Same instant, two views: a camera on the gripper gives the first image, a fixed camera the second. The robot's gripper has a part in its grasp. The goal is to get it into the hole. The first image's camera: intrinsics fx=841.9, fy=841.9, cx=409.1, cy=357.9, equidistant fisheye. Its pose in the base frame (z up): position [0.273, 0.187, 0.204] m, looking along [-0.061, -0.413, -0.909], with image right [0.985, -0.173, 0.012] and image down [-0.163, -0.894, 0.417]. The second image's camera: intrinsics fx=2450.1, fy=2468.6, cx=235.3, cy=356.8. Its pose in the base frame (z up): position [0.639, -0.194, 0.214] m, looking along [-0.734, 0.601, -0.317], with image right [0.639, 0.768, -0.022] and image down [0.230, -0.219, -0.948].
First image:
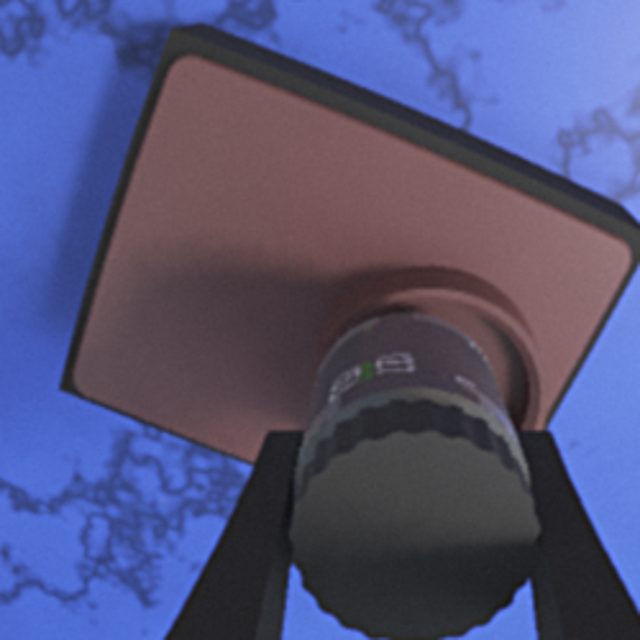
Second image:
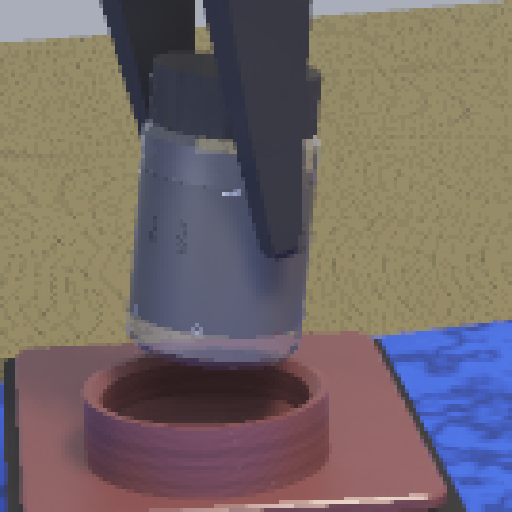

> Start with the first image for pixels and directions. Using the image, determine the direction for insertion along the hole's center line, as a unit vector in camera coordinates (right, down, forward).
[-0.01, -0.42, 0.91]

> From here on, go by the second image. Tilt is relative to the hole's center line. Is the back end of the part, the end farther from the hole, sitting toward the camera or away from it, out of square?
Away from it

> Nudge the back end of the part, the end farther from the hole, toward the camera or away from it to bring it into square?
Toward the camera

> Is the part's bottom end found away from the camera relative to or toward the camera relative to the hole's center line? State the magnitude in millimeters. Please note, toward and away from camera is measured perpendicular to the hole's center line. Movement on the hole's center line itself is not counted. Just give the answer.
Away, 6.6 mm

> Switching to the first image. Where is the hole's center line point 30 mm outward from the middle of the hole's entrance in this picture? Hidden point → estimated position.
[434, 480]

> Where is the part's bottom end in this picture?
[405, 397]

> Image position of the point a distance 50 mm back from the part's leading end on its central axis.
[413, 517]

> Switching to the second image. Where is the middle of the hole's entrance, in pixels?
[205, 386]

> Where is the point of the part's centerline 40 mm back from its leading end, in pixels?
[229, 156]

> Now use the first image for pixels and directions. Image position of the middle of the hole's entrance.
[429, 402]

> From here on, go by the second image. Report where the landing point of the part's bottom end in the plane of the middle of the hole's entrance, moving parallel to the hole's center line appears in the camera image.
[213, 375]

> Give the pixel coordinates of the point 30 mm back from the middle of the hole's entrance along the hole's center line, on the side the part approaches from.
[201, 245]

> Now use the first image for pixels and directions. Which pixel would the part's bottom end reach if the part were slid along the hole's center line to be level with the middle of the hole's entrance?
[405, 383]

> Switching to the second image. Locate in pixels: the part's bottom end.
[212, 346]

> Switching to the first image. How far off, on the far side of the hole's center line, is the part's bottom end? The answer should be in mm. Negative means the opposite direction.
-4.8
